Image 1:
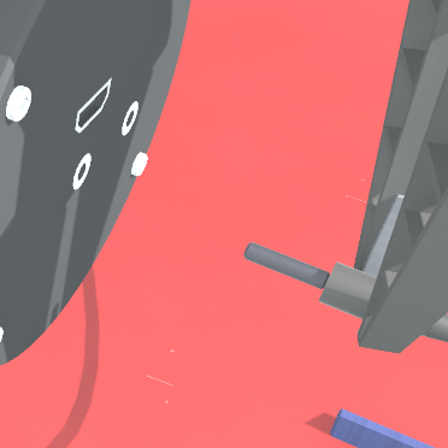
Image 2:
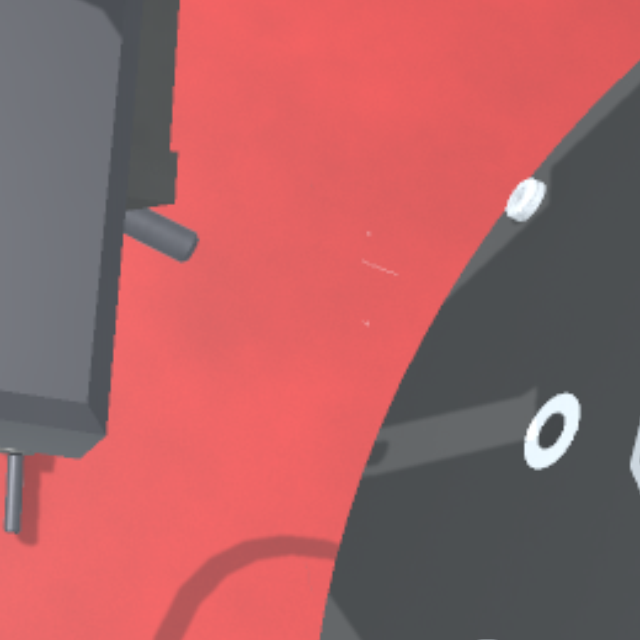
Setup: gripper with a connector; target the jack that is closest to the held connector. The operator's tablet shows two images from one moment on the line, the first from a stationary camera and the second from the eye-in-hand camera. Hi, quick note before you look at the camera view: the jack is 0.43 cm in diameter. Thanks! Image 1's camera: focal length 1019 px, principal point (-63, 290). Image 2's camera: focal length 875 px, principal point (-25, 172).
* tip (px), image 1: (246, 249)
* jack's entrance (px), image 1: (81, 171)
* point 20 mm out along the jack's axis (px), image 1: (162, 202)
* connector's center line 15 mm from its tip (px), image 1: (313, 276)
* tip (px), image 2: (193, 250)
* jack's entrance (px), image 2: (551, 430)
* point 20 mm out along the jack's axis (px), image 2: (370, 338)
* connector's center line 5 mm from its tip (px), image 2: (154, 230)
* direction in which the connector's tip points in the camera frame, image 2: [0.87, 0.45, -0.19]
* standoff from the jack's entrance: 40.8 mm
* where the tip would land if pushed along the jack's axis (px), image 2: (537, 426)
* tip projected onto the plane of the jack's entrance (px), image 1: (78, 183)
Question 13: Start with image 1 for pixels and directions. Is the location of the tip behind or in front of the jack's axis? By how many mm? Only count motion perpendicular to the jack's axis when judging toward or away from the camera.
1.0 mm behind
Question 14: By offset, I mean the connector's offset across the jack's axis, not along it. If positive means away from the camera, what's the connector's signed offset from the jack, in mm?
+1.0 mm
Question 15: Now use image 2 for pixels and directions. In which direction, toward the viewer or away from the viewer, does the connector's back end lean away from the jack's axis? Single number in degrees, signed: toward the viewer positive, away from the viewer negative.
0
